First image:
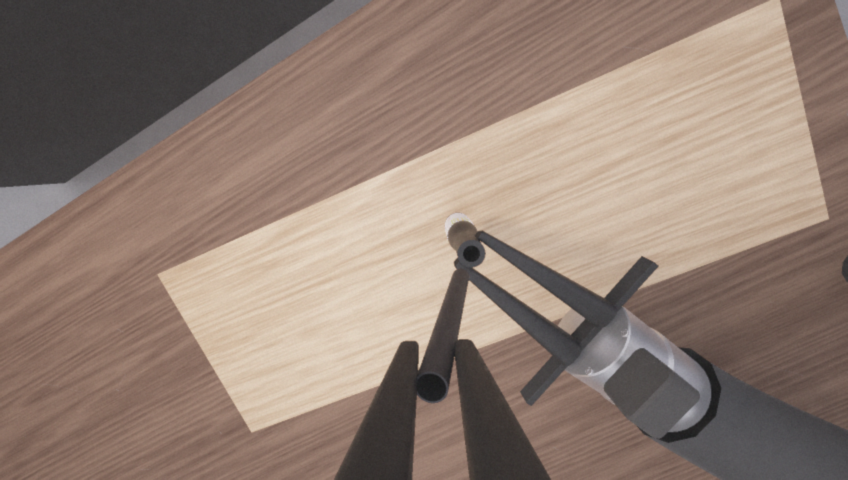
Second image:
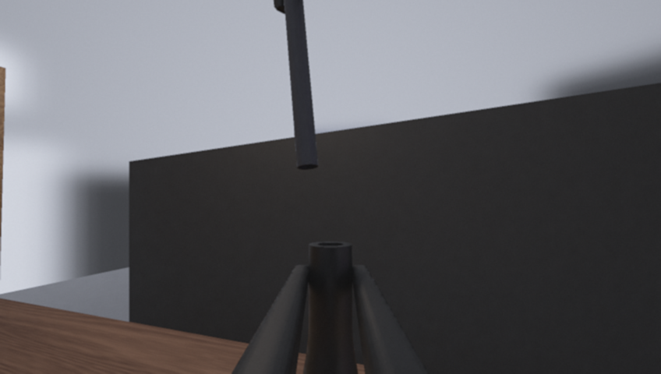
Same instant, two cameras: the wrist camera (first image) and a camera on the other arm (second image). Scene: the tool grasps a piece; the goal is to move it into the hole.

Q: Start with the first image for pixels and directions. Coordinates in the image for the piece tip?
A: [460, 276]
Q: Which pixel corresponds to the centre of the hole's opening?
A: [471, 253]
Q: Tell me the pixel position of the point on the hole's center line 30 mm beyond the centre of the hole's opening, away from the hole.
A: [477, 267]
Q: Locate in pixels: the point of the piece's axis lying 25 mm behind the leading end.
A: [456, 292]
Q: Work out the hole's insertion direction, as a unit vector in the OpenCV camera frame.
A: [0.02, -0.18, 0.98]
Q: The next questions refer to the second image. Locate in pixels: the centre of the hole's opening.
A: [330, 244]
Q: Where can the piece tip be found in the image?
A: [307, 167]
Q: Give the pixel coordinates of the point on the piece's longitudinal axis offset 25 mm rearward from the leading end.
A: [302, 108]
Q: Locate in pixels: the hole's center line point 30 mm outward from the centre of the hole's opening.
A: [330, 166]
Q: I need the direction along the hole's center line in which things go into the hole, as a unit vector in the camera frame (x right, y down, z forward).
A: [0.00, 1.00, -0.06]
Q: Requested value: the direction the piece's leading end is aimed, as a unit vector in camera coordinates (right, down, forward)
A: [0.10, 0.98, -0.18]
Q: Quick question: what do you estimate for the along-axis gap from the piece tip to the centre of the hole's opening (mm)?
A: 30
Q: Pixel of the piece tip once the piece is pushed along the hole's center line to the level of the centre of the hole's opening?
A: [307, 242]
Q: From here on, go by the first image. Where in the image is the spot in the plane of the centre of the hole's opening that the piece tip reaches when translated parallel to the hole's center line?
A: [456, 262]
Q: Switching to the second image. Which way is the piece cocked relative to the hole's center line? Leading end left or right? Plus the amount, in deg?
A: 5.2 degrees right
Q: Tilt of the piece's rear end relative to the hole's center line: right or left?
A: Left
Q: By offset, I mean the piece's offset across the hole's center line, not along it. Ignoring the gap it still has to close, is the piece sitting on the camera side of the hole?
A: No
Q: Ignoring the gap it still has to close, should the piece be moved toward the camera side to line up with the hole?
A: Yes
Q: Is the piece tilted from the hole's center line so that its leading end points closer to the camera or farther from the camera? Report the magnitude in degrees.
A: 7.0 degrees closer
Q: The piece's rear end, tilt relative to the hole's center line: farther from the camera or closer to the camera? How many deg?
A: 7.0 degrees farther
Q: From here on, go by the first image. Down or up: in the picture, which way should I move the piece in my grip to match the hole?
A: up
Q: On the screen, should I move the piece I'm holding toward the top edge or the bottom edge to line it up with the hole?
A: top
